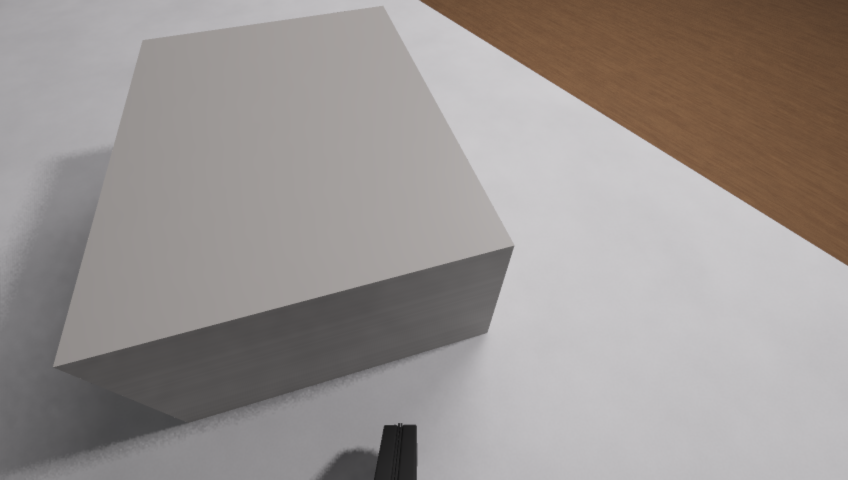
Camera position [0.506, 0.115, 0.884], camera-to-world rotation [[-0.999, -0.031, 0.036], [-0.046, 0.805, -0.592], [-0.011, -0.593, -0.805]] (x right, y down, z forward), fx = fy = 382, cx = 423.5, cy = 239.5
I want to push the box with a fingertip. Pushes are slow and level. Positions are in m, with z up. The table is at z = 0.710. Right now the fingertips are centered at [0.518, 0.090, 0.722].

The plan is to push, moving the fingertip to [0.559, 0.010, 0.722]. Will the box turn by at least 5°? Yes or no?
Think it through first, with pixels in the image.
The push goes from [400, 438] to [332, 258].
In the image, it goes mostly up.
The center of mass is at [303, 176]. Projected to the push's height, it's at [314, 207].
The push's line passes through the center of mass.
Pushing up, through the center of mass, slides it with almost no turn.
Answer: No
